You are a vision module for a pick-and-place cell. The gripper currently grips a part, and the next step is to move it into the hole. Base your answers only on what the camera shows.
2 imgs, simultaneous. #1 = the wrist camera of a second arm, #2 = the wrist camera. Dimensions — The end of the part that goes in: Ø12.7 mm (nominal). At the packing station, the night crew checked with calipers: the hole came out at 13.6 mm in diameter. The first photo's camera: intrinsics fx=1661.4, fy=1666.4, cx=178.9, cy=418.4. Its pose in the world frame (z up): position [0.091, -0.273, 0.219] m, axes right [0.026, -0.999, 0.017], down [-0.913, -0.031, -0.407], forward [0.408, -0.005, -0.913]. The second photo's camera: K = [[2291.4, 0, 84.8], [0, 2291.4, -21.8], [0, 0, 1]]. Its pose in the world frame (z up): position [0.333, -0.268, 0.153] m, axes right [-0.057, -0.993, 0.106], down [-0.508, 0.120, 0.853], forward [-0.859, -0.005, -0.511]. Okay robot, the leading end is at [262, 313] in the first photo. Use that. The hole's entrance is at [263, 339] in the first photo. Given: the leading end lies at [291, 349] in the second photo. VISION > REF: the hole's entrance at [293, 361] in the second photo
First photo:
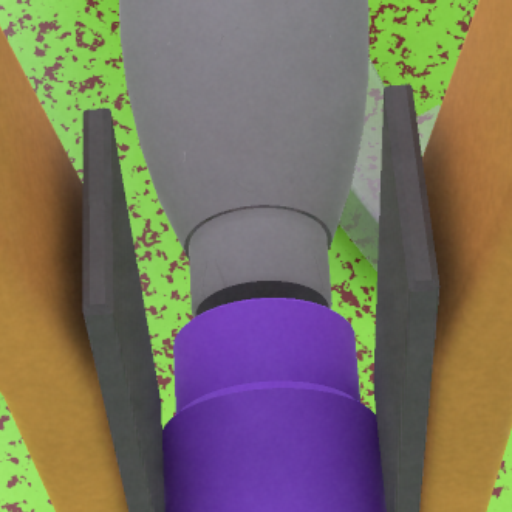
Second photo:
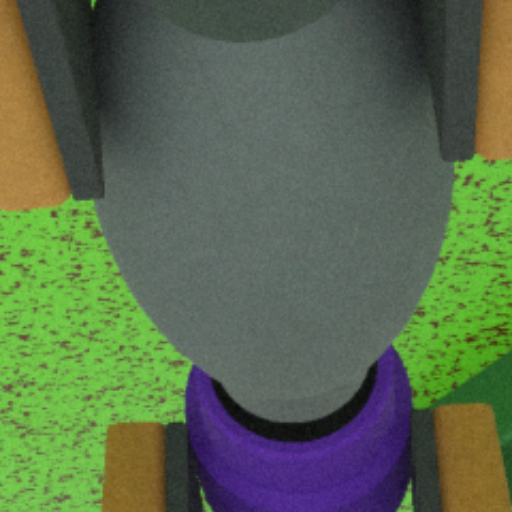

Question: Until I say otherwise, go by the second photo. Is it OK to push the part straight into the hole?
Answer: Yes. It's lined up and straight, so guide it straight in.
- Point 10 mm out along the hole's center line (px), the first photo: [257, 242]
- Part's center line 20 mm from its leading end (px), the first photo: [250, 127]
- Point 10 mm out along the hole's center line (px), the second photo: [287, 313]
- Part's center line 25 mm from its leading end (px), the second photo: [276, 217]
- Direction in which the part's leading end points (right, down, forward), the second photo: [0.12, 0.51, 0.85]
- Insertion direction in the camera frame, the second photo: [0.12, 0.51, 0.85]
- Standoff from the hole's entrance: 0.0026 m
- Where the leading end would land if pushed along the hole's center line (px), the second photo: [293, 361]
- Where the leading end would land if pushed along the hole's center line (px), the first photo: [263, 339]
